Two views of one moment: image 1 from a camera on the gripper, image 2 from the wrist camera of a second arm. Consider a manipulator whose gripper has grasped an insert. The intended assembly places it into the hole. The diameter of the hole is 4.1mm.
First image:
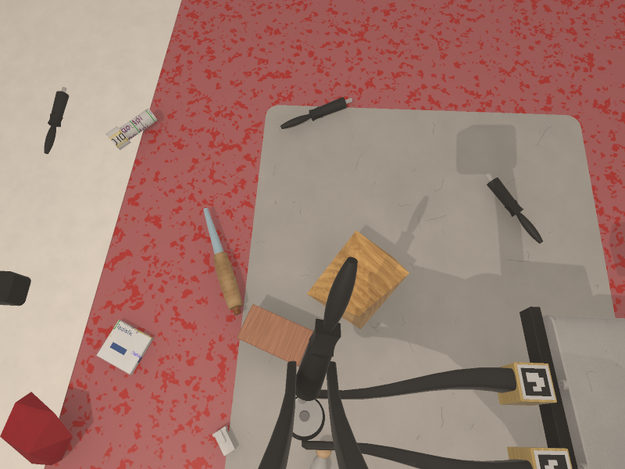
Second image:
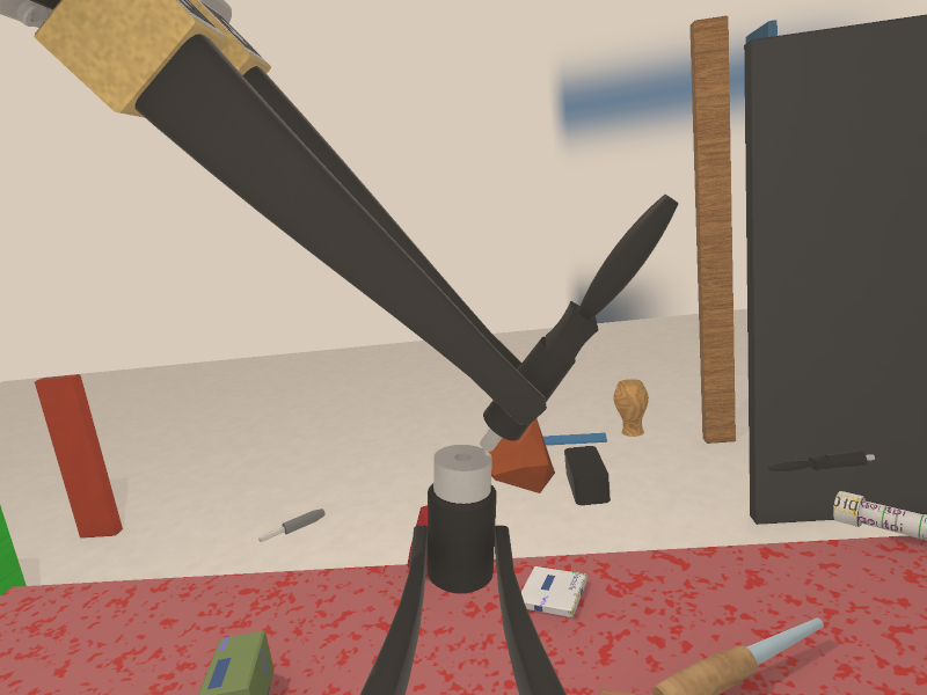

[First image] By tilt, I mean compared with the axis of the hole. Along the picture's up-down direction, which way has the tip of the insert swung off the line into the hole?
Downward

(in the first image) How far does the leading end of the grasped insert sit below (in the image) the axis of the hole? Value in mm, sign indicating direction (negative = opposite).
-6

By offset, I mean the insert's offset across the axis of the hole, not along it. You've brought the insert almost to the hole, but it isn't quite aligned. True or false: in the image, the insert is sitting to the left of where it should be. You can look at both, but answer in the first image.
True

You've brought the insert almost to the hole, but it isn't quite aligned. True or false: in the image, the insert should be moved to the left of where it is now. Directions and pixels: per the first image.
False

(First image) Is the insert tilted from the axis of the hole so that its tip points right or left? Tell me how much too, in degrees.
left, 12°
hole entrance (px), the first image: x=304, y=416
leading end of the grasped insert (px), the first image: x=302, y=399
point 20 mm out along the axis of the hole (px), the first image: x=304, y=412
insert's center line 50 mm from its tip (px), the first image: x=334, y=311
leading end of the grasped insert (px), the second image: x=486, y=446
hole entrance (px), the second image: x=462, y=457
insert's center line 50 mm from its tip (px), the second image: x=606, y=285
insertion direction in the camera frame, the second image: [-0.02, 0.96, 0.28]
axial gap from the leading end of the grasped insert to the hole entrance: 3 mm
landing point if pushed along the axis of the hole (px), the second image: x=485, y=455
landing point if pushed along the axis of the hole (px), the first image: x=302, y=400
